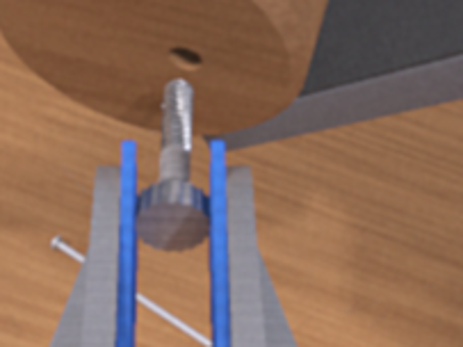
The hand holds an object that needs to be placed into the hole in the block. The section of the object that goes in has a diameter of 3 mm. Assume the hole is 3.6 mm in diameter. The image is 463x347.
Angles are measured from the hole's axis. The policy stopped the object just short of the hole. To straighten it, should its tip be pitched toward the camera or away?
Its tip should be pitched toward the camera.

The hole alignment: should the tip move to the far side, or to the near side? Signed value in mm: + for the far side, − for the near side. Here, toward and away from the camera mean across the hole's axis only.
-3

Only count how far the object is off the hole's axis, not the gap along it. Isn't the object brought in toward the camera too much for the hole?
No

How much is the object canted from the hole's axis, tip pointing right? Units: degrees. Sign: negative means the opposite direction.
-12

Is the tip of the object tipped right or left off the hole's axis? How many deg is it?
12 deg left
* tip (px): [178, 90]
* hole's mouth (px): [185, 58]
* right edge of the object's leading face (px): [192, 93]
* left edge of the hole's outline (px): [168, 52]
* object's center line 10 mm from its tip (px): [175, 162]
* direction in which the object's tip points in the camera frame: [0.04, -0.70, 0.72]
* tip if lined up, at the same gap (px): [179, 74]
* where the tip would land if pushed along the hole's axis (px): [184, 74]
